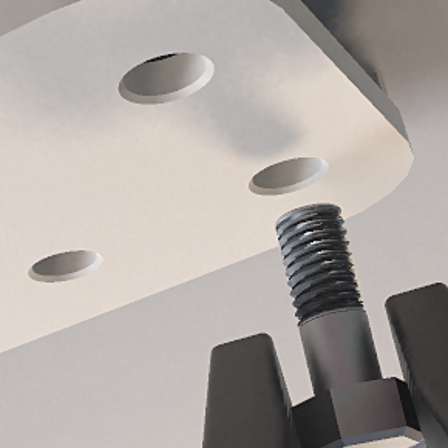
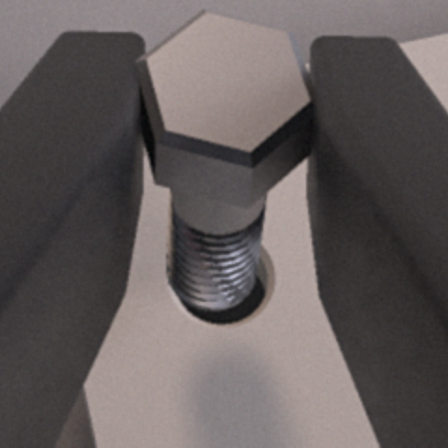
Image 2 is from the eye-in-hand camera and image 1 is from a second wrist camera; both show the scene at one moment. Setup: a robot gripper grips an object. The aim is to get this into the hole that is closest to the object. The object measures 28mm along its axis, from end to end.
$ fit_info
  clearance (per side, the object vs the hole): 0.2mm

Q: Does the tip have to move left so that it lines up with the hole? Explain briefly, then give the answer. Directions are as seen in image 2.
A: Tip at (211, 269), hole at (221, 277)
Gap along the axis ≈ 6.4 mm
Pushed straight in, it lands at (209, 304)
Its miss has a component of 10.3 px left
Scale that way ≈ 11.31 px/mm
Offset = 10.3 / 11.31 = 0.9 mm
=> no
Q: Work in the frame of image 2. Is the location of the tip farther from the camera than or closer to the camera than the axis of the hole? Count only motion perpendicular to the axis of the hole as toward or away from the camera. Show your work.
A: Image 2: tip at (211, 269), hole at (221, 277)
Image 1: tip at (307, 216), hole at (288, 176)
Let g be the gap along the axis, d the offset away from image 2's camera, and s the offset to the right in image 2
s ≈ -0.9 mm
In image 2 it looks 0.6 mm out along the axis: 0.45 g + 0.89 d + 0.01 s = 0.6
In image 1 it looks 4.9 mm out along the axis: 0.92 g + 0.39 d - 0.01 s = 4.9
Solving: g = 6.4 mm, d = -2.6 mm
=> closer
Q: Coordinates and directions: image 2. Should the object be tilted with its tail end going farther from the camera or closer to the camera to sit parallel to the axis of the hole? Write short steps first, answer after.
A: If it were straight, the object would be seen about 27° from end-on
It's seen about 29° from end-on
Its tail end leans 29 - 27 = 2° farther from the camera, so its tip points closer to the camera
=> closer
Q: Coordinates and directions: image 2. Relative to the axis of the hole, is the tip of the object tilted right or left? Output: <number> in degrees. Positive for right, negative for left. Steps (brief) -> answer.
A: Tip at (211, 269)
20 mm back along its center line: (222, 140)
If it were straight, that would be at (217, 147)
The difference has a component of 4.9 px right
At about 12.98 px/mm, that's 4.9 / 12.98 = 0.4 mm
Its tail end leans asin(0.4 / 20) = 1° that way, so its tip points left
=> -1
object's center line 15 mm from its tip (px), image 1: (337, 339)
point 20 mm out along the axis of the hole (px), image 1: (329, 334)
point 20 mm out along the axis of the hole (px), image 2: (228, 161)
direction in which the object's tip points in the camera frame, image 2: [-0.06, 0.70, 0.72]
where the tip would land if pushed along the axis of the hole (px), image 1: (294, 166)
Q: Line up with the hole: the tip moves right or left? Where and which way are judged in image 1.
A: left
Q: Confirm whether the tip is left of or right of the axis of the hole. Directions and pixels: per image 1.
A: right
